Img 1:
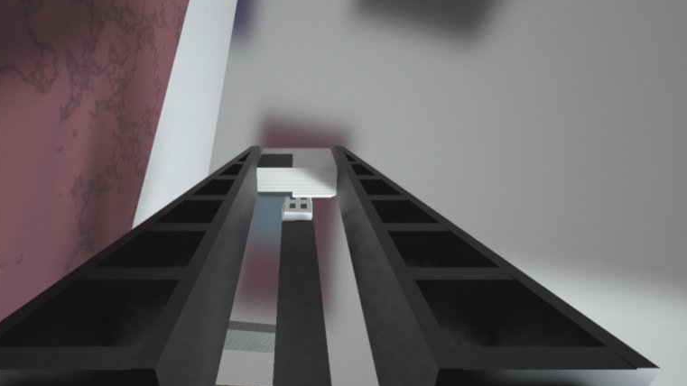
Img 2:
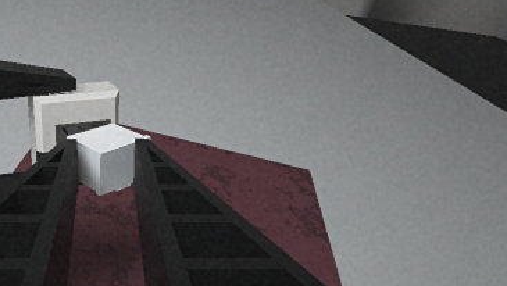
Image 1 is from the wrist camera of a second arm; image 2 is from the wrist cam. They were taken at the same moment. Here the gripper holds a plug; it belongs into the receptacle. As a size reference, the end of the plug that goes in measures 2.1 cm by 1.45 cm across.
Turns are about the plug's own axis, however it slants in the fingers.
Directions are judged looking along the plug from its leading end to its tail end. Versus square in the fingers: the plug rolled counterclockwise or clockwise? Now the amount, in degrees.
counterclockwise, 2°
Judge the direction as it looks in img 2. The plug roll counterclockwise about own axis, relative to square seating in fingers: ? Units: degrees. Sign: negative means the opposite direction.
-2
